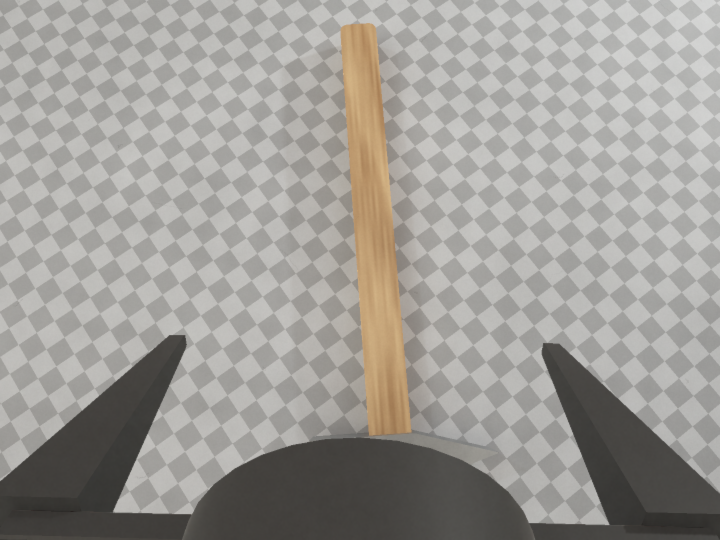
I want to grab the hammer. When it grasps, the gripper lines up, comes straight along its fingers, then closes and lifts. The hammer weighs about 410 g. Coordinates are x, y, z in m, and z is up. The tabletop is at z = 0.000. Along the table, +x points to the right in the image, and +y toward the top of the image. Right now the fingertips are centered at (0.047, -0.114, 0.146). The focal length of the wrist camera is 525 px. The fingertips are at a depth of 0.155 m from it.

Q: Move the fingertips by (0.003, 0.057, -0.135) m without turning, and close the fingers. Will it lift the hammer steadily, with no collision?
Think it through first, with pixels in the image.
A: Open fingertips: (275, 259) and (460, 262)
Their height above the table: 0.011 m
Way in: clear.
The fingers overlap it by 0.011 m from their tips.
Width at the pads: 0.023 m
Once gripped, the pads press on it about 10° from head-on.
Weight: about 410 g
Center of mass: (383, 419)
That's more twist than the pads can resist.
Answer: No.
